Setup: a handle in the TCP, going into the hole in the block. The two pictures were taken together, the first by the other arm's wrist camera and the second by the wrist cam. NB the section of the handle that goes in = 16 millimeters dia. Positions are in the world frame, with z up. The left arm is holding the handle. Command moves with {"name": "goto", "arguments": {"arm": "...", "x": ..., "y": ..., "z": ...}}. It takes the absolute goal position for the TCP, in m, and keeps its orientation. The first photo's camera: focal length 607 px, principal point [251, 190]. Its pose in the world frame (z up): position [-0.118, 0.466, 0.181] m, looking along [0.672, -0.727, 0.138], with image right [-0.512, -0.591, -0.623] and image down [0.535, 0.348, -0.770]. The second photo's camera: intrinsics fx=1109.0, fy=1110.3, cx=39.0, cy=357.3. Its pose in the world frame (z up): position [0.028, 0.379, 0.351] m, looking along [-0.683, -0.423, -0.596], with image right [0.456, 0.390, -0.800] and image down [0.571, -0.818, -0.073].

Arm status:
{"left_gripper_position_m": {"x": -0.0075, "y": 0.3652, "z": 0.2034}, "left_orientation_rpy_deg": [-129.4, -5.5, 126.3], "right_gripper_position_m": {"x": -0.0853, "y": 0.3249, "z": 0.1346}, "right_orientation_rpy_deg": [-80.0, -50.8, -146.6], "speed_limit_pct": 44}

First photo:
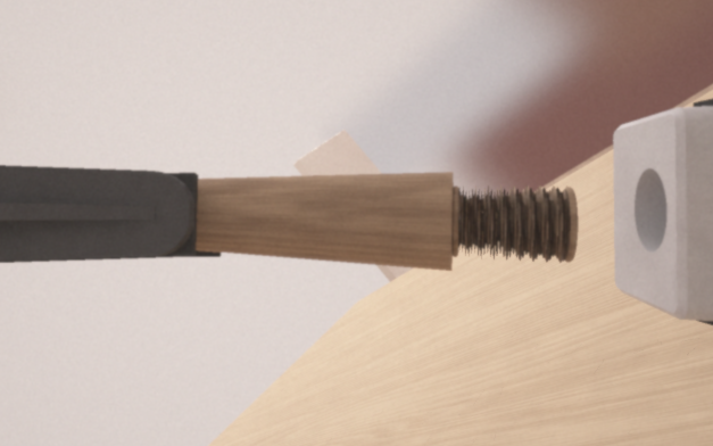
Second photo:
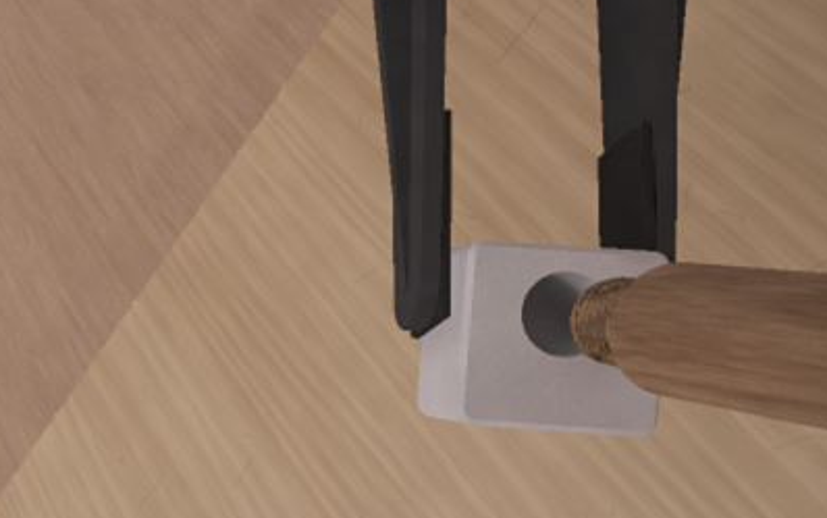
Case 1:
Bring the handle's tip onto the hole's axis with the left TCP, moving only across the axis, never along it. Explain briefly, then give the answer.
Now at {"x": -0.0075, "y": 0.3652, "z": 0.2034}
Move by {"x": -0.0023, "y": 0.0002, "z": 0.0023}
x: -0.0075 - 0.0023 = -0.0098
y: 0.3652 + 0.0002 = 0.3654
z: 0.2034 + 0.0023 = 0.2057
=> {"name": "goto", "arguments": {"arm": "left", "x": -0.0098, "y": 0.3654, "z": 0.2057}}
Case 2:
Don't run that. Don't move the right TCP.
{"name": "goto", "arguments": {"arm": "right", "x": -0.0853, "y": 0.3249, "z": 0.1346}}
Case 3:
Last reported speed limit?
44%
